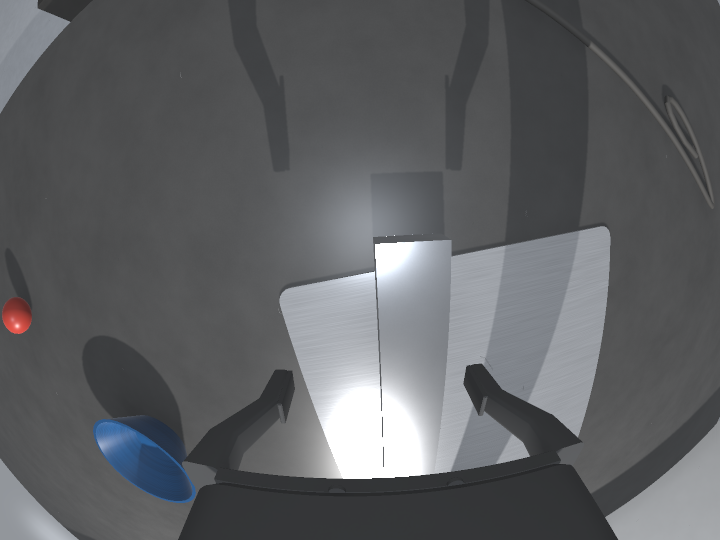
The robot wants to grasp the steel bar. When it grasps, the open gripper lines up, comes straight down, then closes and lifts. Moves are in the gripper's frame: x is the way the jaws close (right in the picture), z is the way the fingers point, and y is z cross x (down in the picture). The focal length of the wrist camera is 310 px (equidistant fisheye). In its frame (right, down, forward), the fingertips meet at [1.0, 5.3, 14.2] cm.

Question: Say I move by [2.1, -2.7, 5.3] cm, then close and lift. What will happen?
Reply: It swings in the fingers, since they grip too far from its center of mass.

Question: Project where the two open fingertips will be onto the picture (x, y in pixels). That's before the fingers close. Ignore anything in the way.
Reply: [339, 290] and [474, 287]

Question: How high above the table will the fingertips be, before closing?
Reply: 1.0 cm
